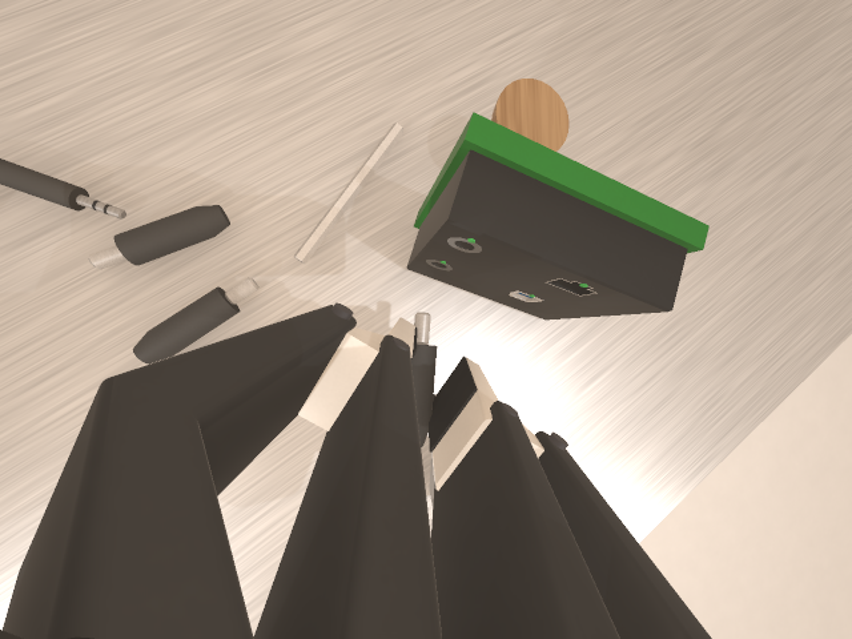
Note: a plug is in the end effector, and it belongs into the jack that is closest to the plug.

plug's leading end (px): (423, 312)
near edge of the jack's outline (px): (439, 262)
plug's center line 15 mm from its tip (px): (419, 356)
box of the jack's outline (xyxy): [431, 261, 446, 268]
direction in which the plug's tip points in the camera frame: [0.08, -1.00, 0.05]
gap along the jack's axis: 0.0182 m
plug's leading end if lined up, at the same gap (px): (423, 313)
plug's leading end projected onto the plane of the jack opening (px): (438, 263)

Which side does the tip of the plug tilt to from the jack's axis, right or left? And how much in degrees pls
13.1 deg left

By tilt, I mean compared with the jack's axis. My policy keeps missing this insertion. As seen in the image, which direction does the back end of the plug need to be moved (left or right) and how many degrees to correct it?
Left, 13.1 degrees

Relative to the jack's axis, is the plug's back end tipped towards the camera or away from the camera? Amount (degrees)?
1.9 deg away

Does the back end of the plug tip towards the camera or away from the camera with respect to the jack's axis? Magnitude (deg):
1.9 deg away

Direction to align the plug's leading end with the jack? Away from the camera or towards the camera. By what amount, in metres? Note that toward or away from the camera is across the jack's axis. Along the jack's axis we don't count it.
0.0017 m away
